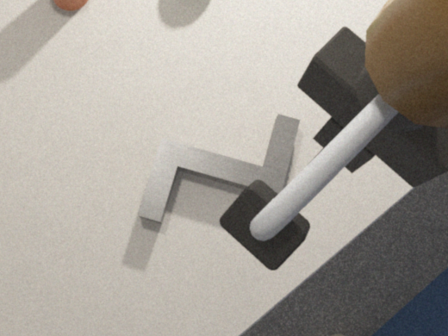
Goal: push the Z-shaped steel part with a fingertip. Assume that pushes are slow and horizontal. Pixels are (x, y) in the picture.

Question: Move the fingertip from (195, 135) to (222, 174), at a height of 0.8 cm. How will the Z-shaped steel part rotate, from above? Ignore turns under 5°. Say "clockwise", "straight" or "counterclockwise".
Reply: counterclockwise
